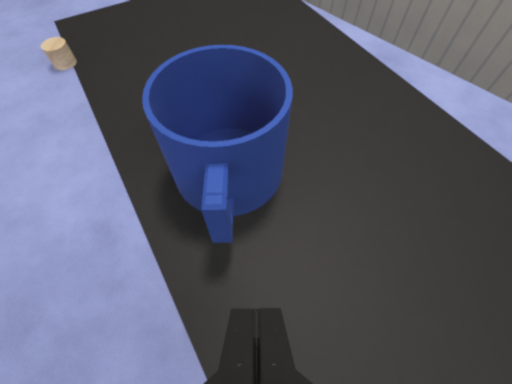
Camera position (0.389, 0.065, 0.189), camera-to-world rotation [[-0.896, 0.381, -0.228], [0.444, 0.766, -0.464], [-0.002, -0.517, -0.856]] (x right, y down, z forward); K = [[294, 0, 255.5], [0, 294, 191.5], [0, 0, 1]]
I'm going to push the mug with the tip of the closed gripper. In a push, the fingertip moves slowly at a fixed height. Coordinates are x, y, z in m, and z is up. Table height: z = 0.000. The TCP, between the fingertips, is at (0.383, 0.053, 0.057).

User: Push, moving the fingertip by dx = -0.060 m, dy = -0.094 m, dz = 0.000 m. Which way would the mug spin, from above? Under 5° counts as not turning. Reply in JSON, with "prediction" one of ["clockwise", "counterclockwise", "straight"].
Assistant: {"prediction": "counterclockwise"}

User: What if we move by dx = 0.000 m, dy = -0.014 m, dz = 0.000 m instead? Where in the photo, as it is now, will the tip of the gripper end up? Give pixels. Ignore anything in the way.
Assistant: (241, 300)

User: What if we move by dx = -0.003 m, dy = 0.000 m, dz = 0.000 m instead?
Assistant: (262, 329)

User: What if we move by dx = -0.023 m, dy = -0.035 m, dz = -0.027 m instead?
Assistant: (265, 256)
